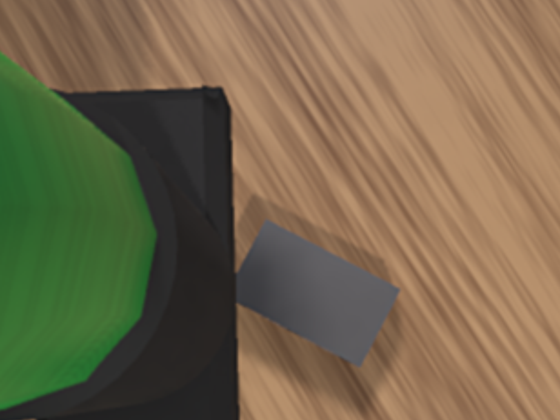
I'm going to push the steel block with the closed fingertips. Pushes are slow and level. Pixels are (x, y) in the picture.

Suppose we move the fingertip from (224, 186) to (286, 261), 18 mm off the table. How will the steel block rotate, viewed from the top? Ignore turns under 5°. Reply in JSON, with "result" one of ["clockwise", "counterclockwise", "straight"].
{"result": "straight"}
